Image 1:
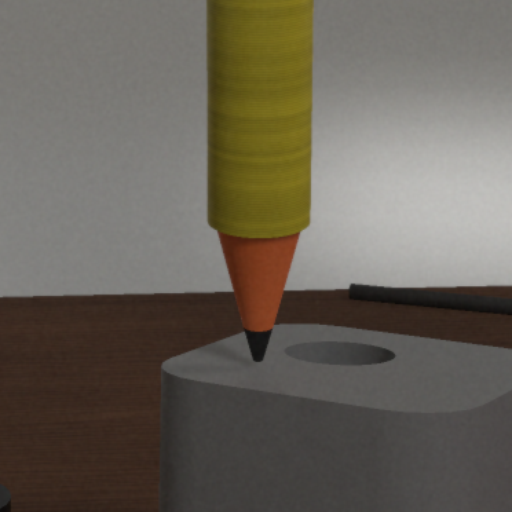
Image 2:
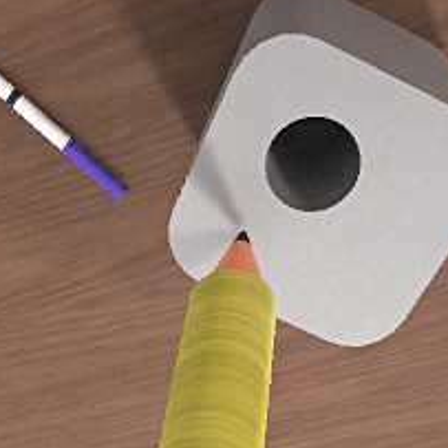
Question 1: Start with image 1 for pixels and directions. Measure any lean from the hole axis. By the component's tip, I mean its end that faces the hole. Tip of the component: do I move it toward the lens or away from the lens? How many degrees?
Toward the lens, 11°

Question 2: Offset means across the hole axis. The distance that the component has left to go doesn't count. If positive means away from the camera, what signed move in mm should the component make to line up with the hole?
+13.3 mm

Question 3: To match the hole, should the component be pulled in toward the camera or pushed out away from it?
Pushed out

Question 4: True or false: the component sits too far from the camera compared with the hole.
False

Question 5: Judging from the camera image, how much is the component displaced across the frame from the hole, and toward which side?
13.0 mm toward the left
